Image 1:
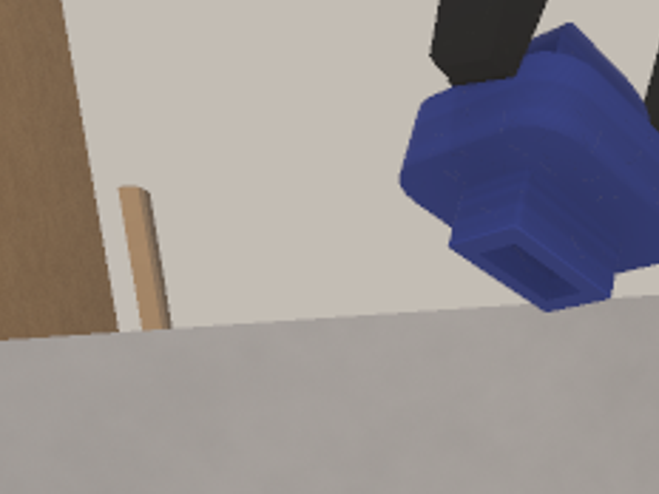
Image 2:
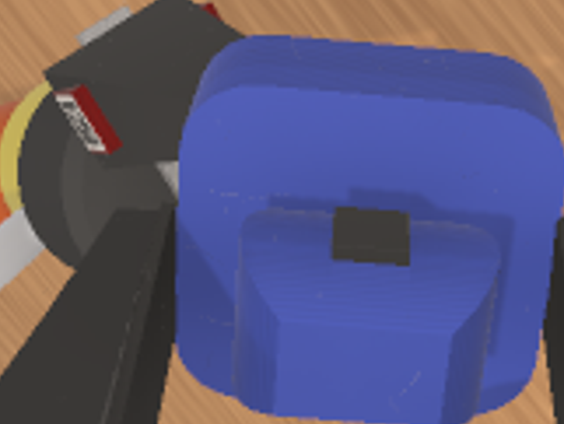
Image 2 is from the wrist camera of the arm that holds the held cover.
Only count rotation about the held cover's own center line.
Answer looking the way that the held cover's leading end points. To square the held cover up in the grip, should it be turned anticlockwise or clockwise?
Anticlockwise

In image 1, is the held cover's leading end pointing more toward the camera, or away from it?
Toward
